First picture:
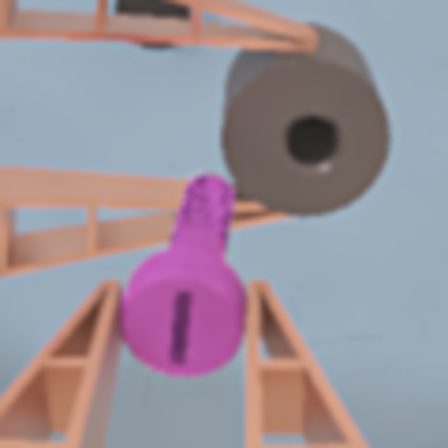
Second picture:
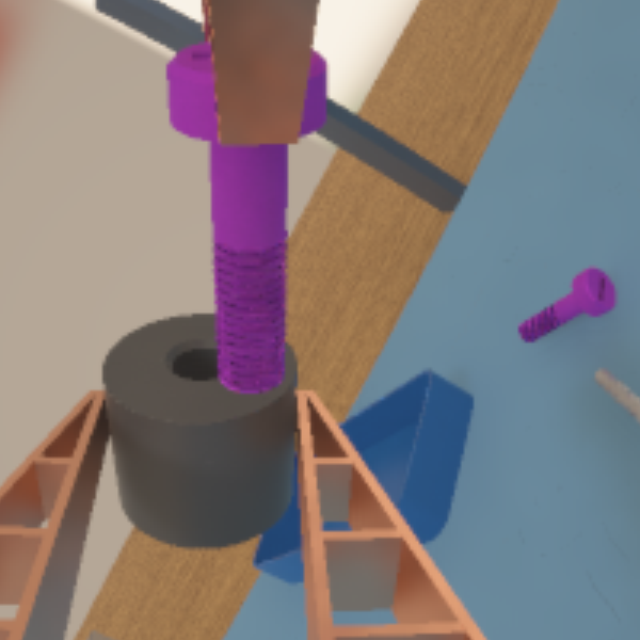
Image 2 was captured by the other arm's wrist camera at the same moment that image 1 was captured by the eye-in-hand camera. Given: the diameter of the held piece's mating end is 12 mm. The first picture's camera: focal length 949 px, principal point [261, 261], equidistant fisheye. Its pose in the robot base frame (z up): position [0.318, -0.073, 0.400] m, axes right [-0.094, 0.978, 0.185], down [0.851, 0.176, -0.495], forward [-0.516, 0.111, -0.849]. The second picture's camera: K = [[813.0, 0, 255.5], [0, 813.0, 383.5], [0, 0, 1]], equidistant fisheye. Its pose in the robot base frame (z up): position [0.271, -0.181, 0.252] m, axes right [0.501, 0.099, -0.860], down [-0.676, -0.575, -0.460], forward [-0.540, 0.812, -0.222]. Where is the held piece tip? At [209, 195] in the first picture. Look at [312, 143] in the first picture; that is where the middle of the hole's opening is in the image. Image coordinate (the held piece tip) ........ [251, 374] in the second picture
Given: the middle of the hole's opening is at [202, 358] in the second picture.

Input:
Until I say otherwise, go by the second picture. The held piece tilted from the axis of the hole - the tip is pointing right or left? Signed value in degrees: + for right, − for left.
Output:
1
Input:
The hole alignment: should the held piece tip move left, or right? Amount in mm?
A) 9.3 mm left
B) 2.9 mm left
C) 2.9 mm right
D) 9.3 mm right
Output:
A
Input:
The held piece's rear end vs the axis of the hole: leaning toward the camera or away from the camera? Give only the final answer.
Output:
toward
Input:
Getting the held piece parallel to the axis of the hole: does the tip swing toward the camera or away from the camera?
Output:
toward
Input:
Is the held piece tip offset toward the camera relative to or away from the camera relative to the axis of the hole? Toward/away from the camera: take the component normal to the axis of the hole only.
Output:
toward
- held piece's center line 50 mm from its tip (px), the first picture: [184, 309]
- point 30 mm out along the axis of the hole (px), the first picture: [321, 197]
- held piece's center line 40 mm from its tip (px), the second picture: [248, 162]
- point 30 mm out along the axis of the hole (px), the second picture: [196, 226]
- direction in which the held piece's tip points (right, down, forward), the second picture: [0.01, 0.78, 0.62]
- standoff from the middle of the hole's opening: 12.0 mm
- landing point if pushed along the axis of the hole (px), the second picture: [251, 427]
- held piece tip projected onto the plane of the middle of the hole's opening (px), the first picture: [211, 174]
